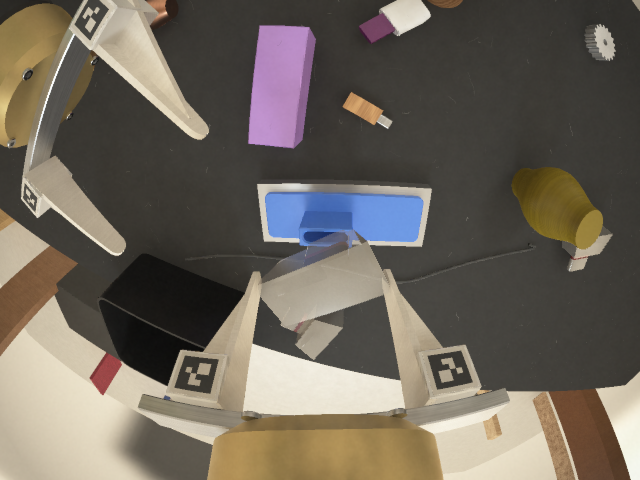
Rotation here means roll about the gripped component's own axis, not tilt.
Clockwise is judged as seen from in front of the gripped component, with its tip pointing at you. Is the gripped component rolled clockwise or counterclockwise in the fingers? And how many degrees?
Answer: 27.8° clockwise
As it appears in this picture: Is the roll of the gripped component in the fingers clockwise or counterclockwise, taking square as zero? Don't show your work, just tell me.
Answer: counterclockwise
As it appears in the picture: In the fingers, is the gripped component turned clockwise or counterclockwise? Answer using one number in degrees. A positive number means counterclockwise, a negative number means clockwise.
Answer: 27.8
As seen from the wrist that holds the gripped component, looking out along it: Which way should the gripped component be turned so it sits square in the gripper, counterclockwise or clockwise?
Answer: clockwise
